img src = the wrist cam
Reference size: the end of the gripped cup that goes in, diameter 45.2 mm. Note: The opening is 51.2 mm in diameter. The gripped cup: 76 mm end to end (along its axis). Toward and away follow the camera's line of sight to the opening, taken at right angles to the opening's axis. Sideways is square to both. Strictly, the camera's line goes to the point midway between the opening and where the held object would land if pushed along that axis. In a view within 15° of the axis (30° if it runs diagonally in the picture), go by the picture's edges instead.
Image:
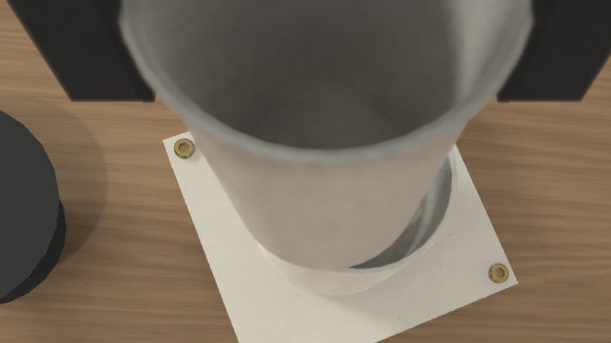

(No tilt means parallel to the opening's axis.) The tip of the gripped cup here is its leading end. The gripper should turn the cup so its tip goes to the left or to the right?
So the tip goes to the left.

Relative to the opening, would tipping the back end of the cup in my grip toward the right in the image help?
Yes

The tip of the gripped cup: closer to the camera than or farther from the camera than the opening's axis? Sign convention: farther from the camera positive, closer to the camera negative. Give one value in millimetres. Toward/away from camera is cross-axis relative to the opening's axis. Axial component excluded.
-9.1

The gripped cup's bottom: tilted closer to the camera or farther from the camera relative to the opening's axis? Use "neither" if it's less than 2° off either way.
neither
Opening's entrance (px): (357, 172)
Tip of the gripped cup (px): (325, 179)
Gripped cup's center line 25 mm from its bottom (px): (325, 135)
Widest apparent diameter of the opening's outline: 194 px
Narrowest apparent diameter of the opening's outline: 183 px
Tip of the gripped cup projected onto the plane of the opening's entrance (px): (320, 191)
